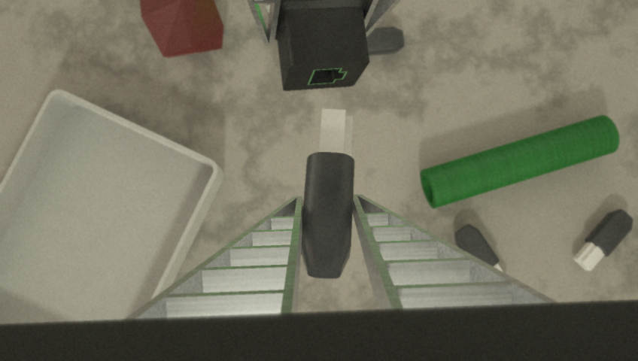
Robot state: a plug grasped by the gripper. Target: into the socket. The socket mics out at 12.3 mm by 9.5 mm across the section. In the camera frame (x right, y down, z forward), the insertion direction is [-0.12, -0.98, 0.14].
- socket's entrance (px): (324, 76)
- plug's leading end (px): (333, 119)
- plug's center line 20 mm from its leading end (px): (329, 181)
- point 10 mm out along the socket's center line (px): (328, 109)
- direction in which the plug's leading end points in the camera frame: [0.06, -0.91, 0.42]
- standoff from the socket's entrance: 13.3 mm
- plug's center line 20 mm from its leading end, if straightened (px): (342, 187)
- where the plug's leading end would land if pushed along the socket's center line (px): (328, 75)
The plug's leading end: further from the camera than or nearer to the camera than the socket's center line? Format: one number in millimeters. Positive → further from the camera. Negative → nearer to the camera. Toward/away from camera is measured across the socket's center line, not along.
-0.8
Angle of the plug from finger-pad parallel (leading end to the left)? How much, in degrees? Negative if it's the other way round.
-6
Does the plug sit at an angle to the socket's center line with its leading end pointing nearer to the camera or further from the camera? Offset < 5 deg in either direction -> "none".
further
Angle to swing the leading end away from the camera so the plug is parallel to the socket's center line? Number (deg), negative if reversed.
-18
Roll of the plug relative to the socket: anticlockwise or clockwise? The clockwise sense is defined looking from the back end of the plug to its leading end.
anticlockwise
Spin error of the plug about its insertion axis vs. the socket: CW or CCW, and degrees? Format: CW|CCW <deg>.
CCW 9
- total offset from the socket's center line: 1.4 mm
